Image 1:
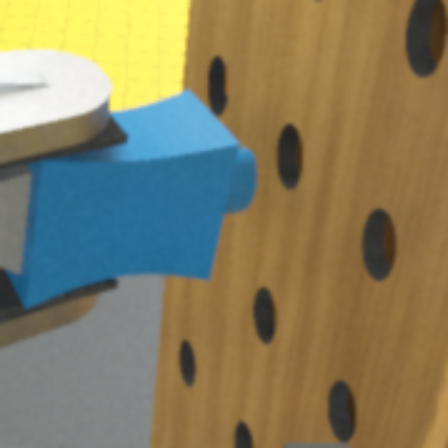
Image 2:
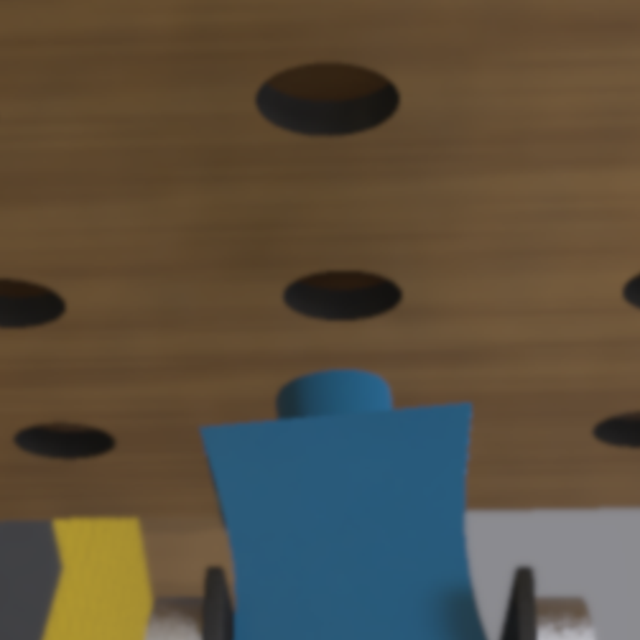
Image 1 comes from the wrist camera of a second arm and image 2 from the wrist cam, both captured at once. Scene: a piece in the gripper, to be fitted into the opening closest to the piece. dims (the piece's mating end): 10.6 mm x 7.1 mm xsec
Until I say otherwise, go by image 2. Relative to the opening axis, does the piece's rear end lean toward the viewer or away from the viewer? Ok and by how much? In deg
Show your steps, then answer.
If it were straight, the piece would be seen about 56° from end-on
It's seen about 56° from end-on
Its rear end leans 56 - 56 = 0°
Answer: 0°

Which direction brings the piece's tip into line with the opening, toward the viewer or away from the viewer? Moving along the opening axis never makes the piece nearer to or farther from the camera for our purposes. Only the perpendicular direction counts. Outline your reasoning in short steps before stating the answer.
Image 2: tip at (332, 391), opening at (342, 296)
Image 1: tip at (244, 180), opening at (289, 157)
Let g be the gap along the axis, d the offset away from image 2's camera, and s the offset to the right in image 2
s ≈ -0.9 mm
In image 2 it looks 8.6 mm out along the axis: 0.8 g + 0.61 d = 8.6
In image 1 it looks 7.3 mm out along the axis: 0.87 g - 0.39 d - 0.31 s = 7.3
Solving: g = 9.1 mm, d = 2.2 mm
Answer: toward

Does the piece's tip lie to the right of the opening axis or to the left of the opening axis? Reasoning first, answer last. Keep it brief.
Tip at (332, 391), opening at (342, 296)
Gap along the axis ≈ 9.1 mm
Pushed straight in, it lands at (332, 310)
Its miss has a component of 9.9 px to the left
Scale that way ≈ 10.58 px/mm
Offset = 9.9 / 10.58 = 0.9 mm
Answer: left

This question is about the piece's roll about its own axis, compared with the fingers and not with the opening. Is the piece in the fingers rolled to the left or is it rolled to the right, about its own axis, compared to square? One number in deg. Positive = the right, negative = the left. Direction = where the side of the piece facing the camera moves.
-1

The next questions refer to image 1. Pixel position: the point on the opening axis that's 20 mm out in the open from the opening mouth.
(173, 179)

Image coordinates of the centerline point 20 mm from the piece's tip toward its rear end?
(124, 193)

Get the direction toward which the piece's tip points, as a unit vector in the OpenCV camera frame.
[0.89, -0.10, 0.45]

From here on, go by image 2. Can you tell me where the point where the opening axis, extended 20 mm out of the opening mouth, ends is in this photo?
(342, 481)

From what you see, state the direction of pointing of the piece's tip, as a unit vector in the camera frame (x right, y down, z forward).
[-0.10, -0.90, 0.42]

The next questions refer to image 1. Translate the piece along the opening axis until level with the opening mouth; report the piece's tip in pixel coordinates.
(295, 170)

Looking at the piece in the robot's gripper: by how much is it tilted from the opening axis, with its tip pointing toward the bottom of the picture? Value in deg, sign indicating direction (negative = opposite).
4
